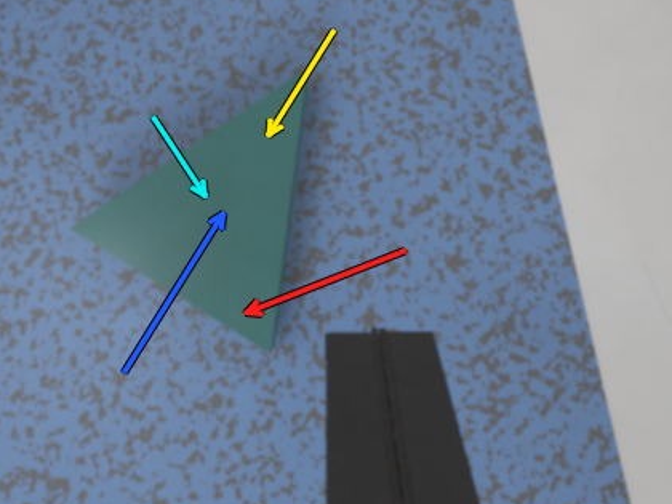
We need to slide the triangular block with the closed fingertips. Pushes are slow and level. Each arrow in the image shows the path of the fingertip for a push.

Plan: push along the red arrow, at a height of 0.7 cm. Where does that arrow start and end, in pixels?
From [404, 251] to [246, 312]

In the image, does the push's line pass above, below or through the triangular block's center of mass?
Below it

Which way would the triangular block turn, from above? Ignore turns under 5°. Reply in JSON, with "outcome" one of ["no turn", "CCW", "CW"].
{"outcome": "CW"}
